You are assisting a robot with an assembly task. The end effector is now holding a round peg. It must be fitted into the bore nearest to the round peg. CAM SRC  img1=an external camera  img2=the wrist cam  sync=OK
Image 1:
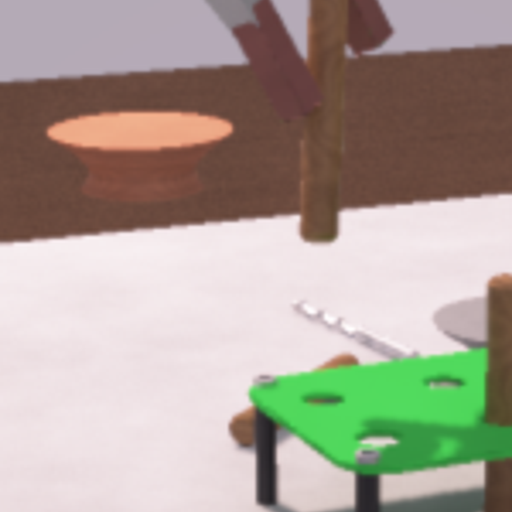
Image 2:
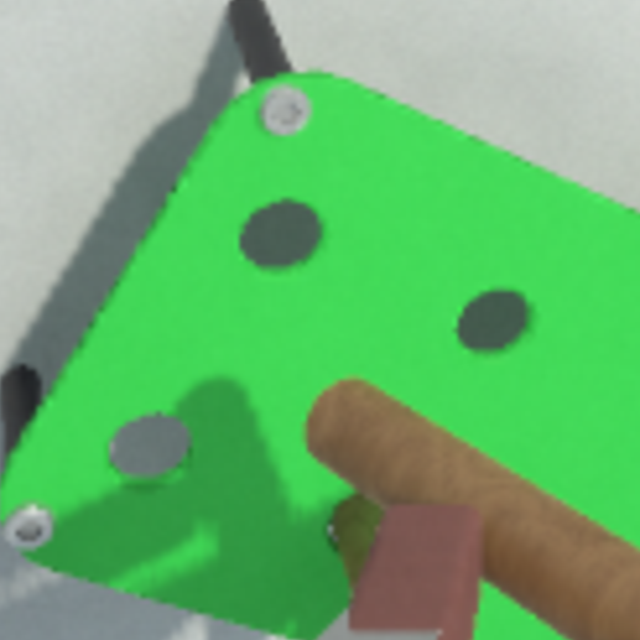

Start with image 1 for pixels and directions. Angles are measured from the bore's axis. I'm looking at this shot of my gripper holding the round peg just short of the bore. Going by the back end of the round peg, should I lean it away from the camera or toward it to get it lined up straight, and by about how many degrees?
Toward the camera, 22°

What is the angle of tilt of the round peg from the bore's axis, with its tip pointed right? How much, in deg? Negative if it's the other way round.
-3

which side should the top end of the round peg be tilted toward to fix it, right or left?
left
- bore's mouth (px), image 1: [323, 397]
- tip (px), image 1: [318, 242]
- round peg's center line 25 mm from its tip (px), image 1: [323, 128]
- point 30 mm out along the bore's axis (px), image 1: [322, 266]
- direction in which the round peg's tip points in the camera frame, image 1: [-0.04, 1.00, -0.07]
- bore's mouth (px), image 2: [282, 240]
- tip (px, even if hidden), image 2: [337, 417]
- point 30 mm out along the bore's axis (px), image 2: [332, 390]
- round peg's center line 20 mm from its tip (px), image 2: [453, 494]
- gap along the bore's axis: 35.5 mm
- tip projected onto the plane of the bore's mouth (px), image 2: [277, 236]
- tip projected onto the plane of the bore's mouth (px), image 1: [320, 397]
